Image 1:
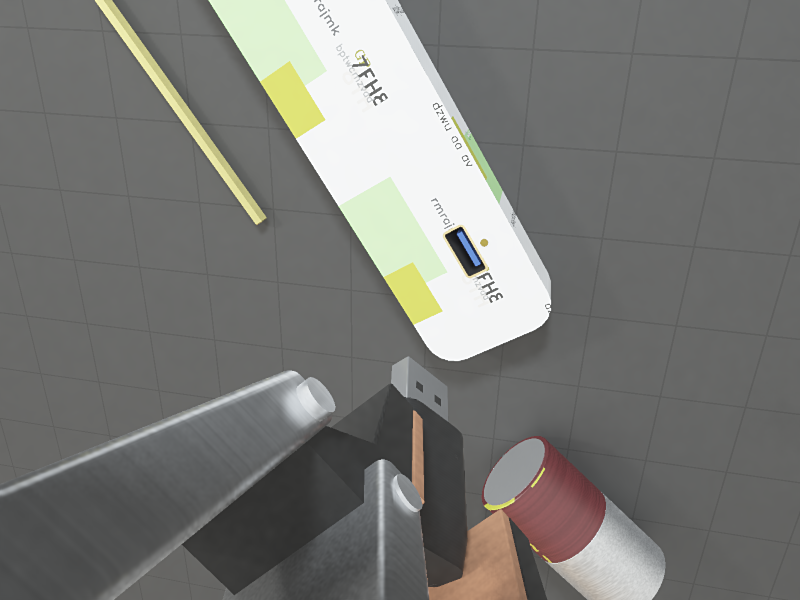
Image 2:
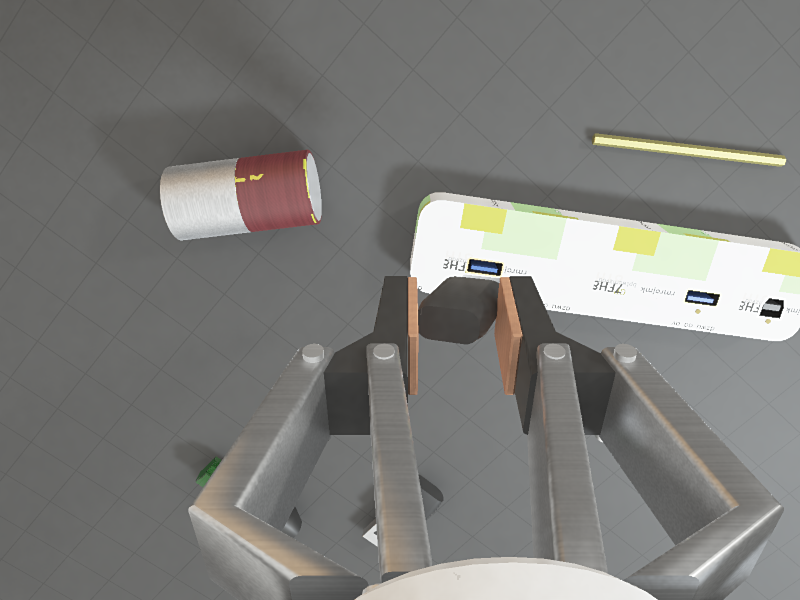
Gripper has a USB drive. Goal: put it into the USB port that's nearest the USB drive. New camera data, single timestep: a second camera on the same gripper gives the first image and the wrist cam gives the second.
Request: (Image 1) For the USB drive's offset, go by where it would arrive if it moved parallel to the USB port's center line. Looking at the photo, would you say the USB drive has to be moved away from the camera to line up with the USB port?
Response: No

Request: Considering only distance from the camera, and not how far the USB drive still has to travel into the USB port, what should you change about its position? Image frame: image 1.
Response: Move it closer to the camera

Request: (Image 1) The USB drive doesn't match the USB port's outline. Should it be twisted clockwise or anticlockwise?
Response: clockwise

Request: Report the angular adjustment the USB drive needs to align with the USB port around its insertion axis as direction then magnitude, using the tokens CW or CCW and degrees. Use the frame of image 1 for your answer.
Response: CW 8.4

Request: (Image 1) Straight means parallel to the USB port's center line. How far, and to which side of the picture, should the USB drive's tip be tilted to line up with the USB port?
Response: 13.5° to the right

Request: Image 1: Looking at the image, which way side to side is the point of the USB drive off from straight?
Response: Left

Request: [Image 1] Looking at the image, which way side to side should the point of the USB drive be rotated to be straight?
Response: Right

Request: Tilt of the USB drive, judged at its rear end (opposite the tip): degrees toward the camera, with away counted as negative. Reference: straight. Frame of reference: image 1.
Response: -14.4°

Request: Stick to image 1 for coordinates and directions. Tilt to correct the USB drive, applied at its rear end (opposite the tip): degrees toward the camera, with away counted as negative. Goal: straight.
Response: 14.4°
